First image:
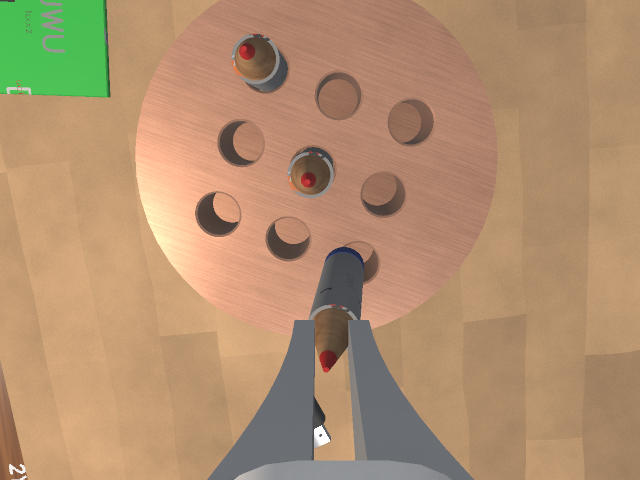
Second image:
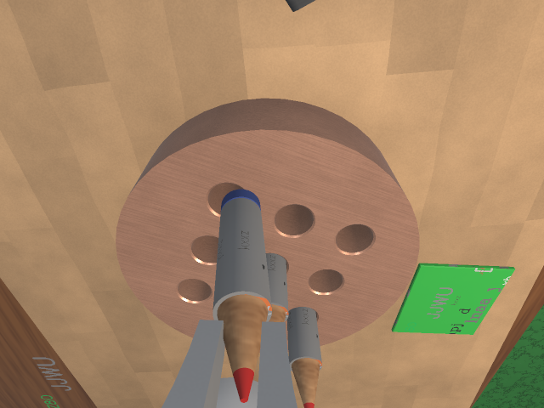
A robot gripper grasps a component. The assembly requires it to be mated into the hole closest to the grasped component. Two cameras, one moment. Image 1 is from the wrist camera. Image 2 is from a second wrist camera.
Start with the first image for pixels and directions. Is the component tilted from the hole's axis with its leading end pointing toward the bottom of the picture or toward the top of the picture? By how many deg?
up, 5 deg
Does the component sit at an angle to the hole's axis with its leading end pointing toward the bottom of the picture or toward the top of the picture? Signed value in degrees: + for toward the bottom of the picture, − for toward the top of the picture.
-5
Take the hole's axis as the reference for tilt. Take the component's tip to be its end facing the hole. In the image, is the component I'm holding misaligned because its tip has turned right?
Yes
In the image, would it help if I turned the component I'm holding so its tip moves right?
No
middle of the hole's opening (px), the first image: [357, 263]
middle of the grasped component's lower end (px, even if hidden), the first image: [344, 265]
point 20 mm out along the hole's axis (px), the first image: [360, 275]
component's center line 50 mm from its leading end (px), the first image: [336, 311]
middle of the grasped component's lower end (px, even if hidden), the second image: [240, 205]
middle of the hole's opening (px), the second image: [228, 201]
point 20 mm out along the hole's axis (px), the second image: [223, 229]
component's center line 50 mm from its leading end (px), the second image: [242, 281]
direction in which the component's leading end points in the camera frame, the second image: [-0.08, -0.50, 0.86]
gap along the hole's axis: 0.29 cm
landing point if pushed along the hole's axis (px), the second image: [241, 201]
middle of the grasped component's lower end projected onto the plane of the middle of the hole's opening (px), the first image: [344, 263]
